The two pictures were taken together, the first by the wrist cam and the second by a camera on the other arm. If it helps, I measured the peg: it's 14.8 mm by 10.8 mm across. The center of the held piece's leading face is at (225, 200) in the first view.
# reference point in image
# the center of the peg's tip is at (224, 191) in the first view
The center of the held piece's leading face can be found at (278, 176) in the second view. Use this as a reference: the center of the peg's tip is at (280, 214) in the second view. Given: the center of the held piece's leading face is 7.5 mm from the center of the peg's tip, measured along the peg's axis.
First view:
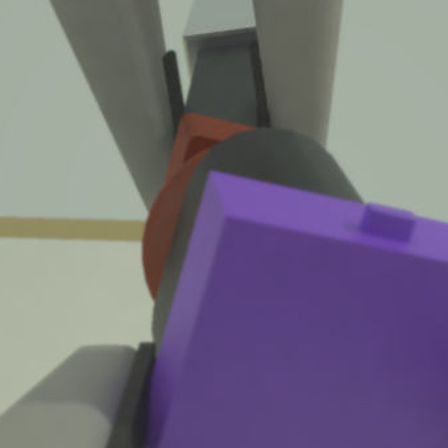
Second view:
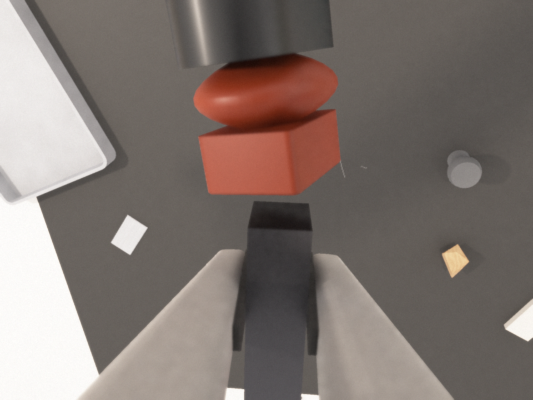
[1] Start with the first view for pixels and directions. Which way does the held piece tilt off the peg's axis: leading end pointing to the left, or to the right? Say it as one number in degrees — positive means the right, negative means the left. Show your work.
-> Leading end at (225, 200)
50 mm back along its center line: (300, 406)
If it were straight, that would be at (201, 419)
The difference has a component of 97.4 px to the right
At about 11.6 px/mm, that's 97.4 / 11.6 = 8.4 mm
Its tail end leans asin(8.4 / 50) = 10° that way, so its leading end points to the left
So: -10

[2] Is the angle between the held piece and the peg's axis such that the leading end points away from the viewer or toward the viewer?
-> Away

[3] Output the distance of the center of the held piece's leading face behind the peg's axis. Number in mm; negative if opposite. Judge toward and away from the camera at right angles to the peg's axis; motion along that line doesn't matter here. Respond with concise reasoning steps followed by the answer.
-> The first view: leading end at (225, 200), peg at (224, 191)
The second view: leading end at (278, 176), peg at (280, 214)
Let g be the gap along the axis, d the offset away from the first view's camera, and s the offset to the right in the first view
s ≈ 0.3 mm
In the first view it looks 1.1 mm out along the axis: 0.37 g + 0.93 d = 1.1
In the second view it looks 6.5 mm out along the axis: 0.94 g + 0.32 d + 0.09 s = 6.5
Solving: g = 7.5 mm, d = -1.8 mm
So: -1.8

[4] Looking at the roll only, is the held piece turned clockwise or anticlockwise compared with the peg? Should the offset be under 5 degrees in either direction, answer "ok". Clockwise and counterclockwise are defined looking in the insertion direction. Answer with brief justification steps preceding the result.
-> Across its leading end, its midline runs from (162, 186) to (286, 213)
Matched to the peg, that would run from (161, 212) to (288, 188)
So it's rolled about 24° clockwise
So: Clockwise

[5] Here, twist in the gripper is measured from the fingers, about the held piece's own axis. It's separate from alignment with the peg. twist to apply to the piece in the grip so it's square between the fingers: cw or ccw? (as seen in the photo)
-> ccw

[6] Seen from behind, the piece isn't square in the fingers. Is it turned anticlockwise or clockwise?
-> clockwise
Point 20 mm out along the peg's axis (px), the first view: (216, 253)
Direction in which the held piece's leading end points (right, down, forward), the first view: [-0.17, -0.38, 0.91]
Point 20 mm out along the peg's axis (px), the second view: (285, 102)
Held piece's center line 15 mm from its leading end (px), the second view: (266, 88)
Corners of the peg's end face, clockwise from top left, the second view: (253, 200), (308, 203), (312, 231), (247, 228)
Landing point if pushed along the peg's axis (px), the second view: (276, 217)
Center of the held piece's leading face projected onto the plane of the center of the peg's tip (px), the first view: (227, 179)
